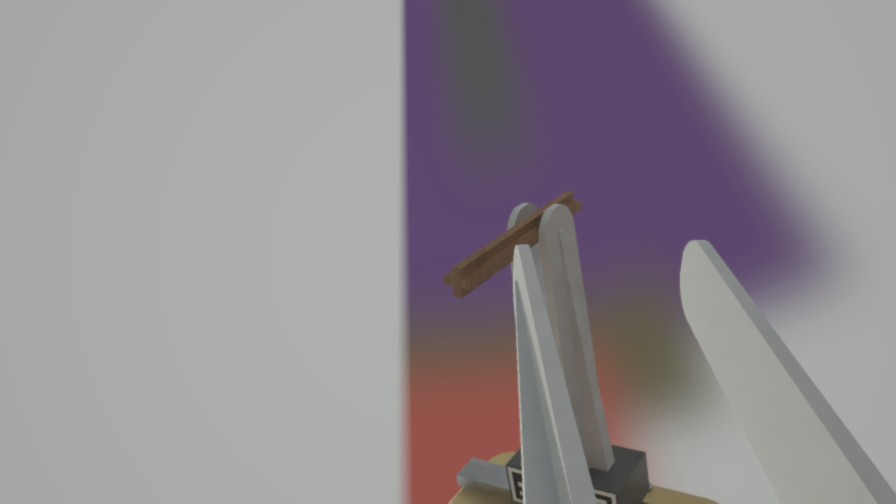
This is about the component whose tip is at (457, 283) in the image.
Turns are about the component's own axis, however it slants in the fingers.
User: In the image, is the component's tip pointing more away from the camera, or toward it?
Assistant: toward
